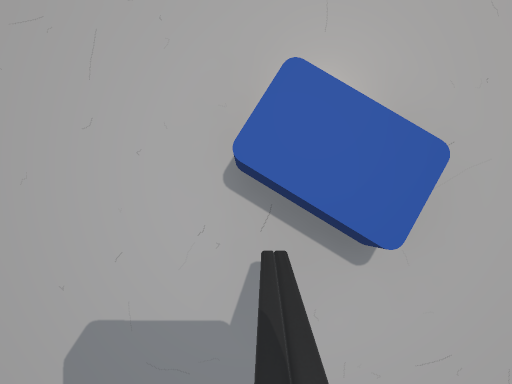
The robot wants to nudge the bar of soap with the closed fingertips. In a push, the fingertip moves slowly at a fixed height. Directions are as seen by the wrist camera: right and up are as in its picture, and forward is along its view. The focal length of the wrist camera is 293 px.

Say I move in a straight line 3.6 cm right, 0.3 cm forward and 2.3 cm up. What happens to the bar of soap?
It slides, and turns counterclockwise by about 20° (seen from above).

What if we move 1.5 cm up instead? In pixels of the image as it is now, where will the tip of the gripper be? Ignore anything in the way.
[273, 219]
